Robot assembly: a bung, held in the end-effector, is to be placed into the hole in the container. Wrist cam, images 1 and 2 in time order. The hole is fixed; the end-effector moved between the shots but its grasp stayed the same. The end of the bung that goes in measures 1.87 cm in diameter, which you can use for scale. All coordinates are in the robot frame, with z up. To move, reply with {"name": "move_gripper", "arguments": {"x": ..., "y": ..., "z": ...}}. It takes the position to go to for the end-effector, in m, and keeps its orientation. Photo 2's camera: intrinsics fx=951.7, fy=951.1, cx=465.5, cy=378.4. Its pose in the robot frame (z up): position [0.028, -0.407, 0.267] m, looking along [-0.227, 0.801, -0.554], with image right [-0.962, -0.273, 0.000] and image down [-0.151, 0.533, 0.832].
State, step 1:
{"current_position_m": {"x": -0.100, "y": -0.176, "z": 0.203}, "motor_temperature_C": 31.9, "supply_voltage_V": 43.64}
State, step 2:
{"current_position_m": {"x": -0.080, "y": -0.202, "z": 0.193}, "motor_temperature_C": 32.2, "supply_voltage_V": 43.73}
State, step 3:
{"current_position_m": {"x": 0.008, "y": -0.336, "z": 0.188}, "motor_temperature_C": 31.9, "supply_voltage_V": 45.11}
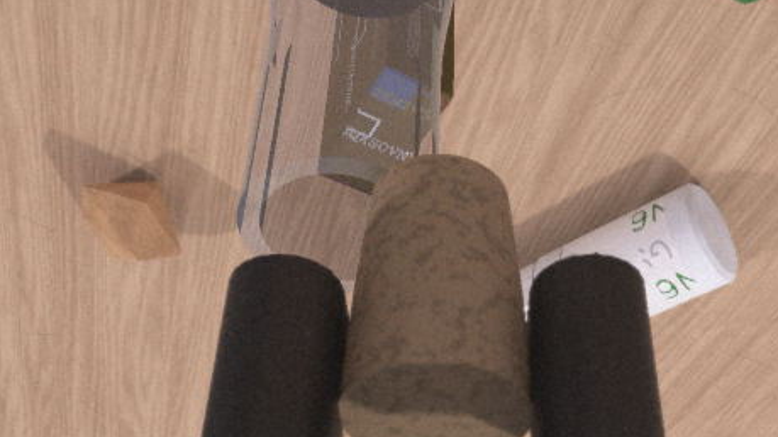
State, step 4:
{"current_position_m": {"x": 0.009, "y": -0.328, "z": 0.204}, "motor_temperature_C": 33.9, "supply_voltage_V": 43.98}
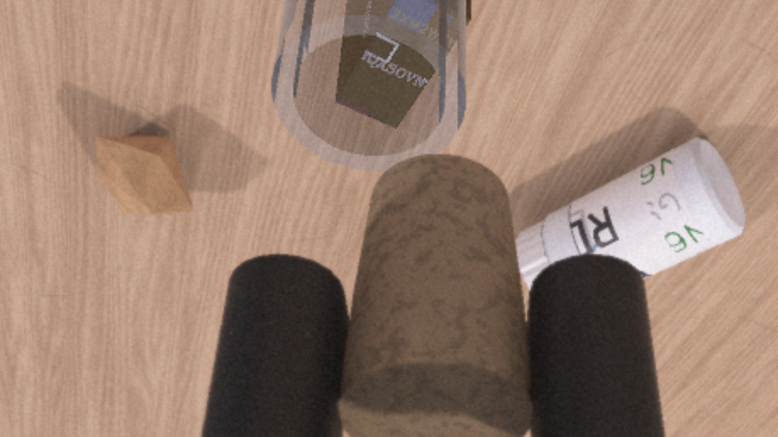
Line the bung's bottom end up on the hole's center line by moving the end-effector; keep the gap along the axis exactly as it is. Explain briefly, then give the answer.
Now at {"x": 0.009, "y": -0.328, "z": 0.204}
Move by {"x": 0.009, "y": 0.001, "z": 0.000}
x: 0.009 + 0.009 = 0.018
y: -0.328 + 0.001 = -0.327
z: 0.204 + 0.000 = 0.204
Answer: {"name": "move_gripper", "arguments": {"x": 0.018, "y": -0.327, "z": 0.204}}

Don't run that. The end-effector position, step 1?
{"x": -0.100, "y": -0.176, "z": 0.203}
